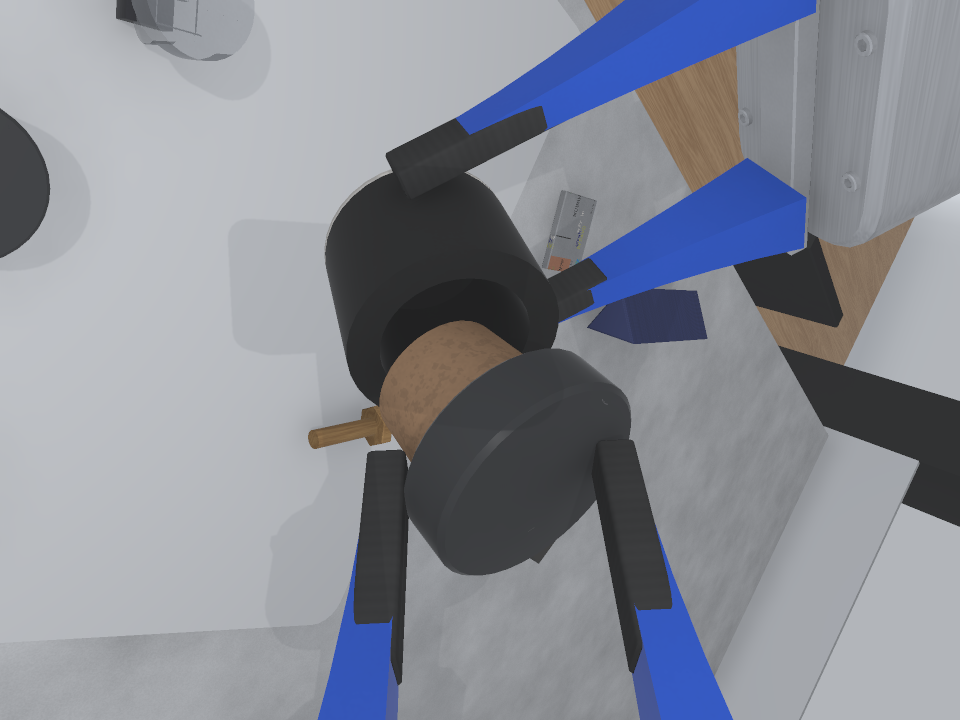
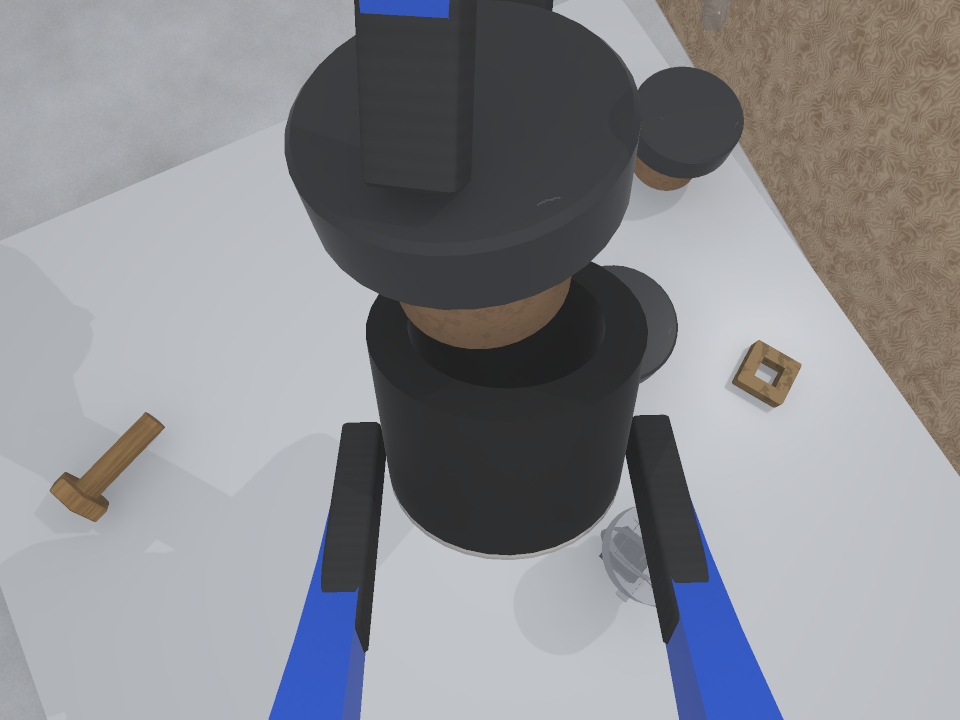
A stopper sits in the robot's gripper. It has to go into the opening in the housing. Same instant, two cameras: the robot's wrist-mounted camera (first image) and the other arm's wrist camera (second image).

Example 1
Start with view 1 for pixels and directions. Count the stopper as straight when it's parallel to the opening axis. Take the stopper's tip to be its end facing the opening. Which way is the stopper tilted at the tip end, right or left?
Left
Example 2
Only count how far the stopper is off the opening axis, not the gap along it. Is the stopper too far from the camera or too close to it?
Too far from the camera, by 4.2 mm.
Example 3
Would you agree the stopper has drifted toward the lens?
No
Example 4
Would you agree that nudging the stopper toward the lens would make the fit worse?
No
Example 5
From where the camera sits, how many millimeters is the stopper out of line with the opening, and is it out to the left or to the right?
5.9 mm, to the left
